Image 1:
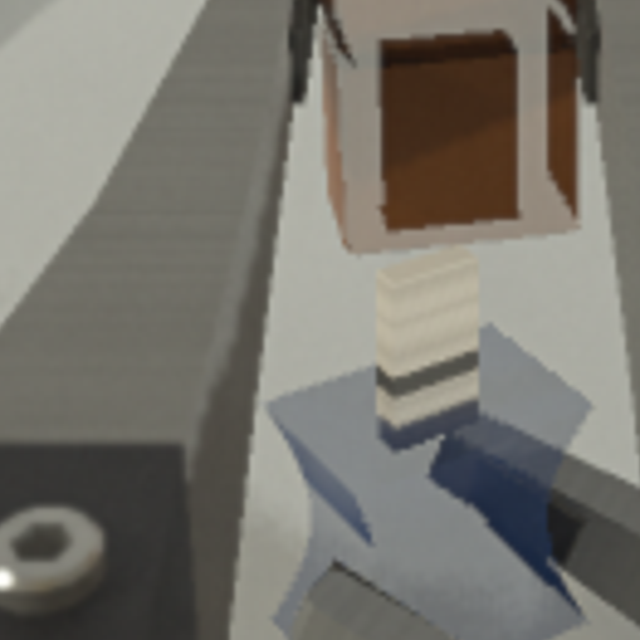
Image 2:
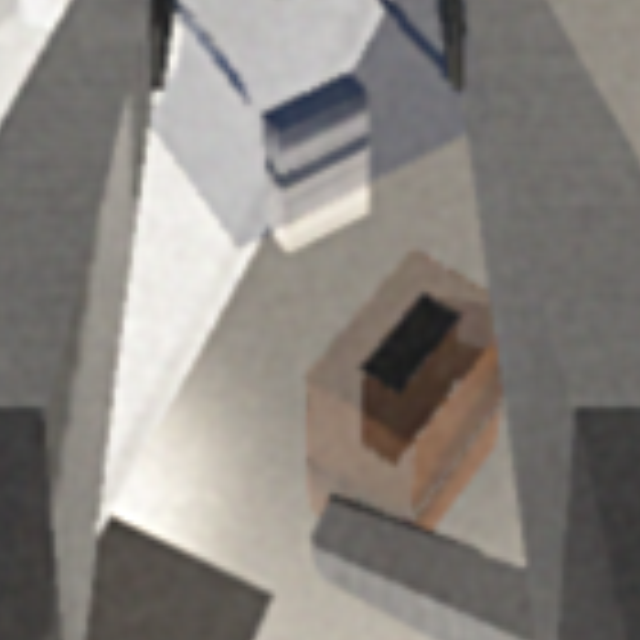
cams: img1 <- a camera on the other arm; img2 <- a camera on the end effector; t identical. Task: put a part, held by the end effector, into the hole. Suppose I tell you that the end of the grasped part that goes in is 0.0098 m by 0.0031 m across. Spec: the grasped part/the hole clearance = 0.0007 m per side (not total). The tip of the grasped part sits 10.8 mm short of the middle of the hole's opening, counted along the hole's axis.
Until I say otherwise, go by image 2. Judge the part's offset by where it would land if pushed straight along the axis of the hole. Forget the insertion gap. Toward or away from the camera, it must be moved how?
Toward the camera
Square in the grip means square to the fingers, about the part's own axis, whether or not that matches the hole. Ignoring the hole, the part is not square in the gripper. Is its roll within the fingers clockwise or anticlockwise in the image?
Anticlockwise
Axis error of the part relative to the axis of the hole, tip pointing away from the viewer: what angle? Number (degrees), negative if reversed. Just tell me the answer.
-2
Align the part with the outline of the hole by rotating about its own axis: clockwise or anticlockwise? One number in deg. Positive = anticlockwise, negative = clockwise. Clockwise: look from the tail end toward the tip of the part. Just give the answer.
22
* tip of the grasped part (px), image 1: (427, 263)
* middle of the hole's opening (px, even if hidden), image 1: (450, 212)
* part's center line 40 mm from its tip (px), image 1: (429, 606)
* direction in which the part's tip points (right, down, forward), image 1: [0.00, -0.93, -0.36]
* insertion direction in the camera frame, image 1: [-0.02, -0.94, -0.33]
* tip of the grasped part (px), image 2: (320, 223)
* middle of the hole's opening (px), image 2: (411, 341)
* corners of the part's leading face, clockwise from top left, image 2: (273, 233), (351, 194), (366, 213), (288, 253)
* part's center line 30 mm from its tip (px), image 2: (310, 17)
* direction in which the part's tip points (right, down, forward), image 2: [0.04, 0.71, 0.71]
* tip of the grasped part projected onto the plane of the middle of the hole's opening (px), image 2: (320, 283)
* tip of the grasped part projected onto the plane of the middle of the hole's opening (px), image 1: (424, 158)
